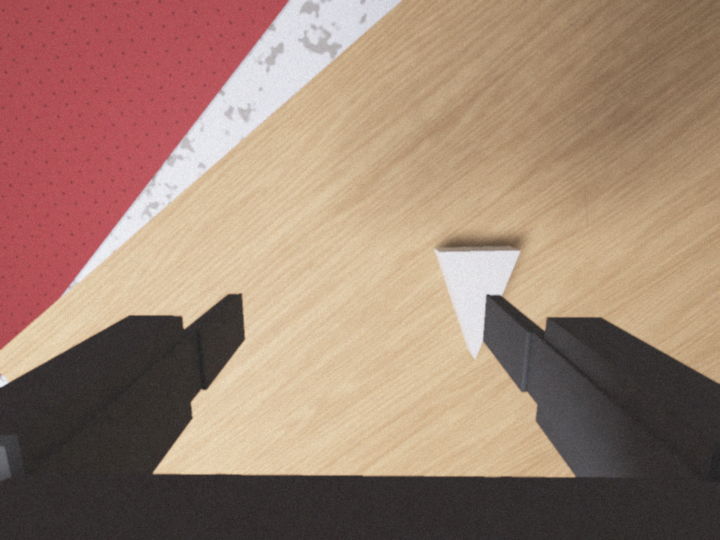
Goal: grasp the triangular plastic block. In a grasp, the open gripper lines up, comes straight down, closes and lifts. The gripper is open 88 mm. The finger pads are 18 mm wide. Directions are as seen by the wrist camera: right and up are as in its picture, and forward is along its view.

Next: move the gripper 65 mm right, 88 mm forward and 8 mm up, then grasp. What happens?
It's held firmly, and lifts cleanly.

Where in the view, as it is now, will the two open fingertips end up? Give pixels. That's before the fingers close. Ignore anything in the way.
[397, 285] and [546, 285]

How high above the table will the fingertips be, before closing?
9 mm

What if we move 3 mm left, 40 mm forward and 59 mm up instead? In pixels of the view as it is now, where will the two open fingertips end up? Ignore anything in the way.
[262, 181] and [450, 181]

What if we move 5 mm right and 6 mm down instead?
[256, 332] and [496, 333]

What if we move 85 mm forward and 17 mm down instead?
[287, 328] and [437, 329]

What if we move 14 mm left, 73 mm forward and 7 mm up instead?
[257, 287] and [416, 288]
